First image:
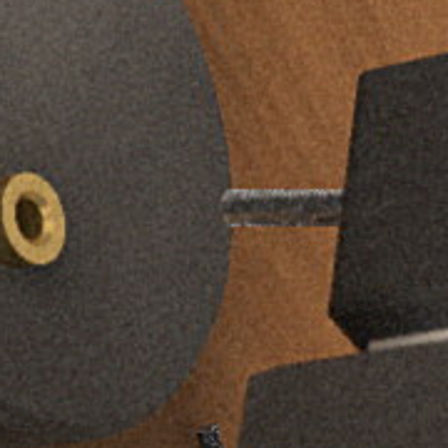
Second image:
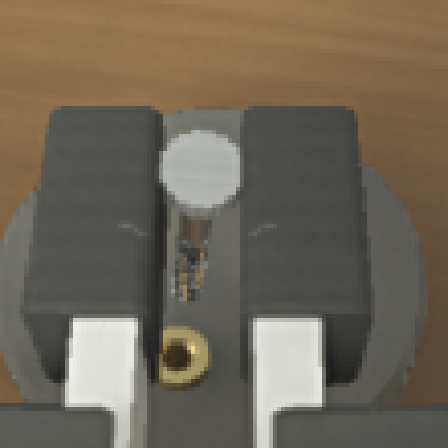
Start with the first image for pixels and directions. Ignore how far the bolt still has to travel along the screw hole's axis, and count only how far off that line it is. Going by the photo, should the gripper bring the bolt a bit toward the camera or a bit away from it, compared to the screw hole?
A bit toward the camera, 0.7 mm.

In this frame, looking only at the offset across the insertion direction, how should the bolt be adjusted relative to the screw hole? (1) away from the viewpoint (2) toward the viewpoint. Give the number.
2

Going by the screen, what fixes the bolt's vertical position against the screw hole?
Bring it higher

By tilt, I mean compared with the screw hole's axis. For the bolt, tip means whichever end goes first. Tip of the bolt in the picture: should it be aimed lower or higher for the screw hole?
lower

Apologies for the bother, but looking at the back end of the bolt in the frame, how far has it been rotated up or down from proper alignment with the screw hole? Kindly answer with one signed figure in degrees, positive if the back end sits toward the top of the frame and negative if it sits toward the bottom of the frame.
-10°

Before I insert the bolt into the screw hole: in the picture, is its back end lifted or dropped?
Dropped
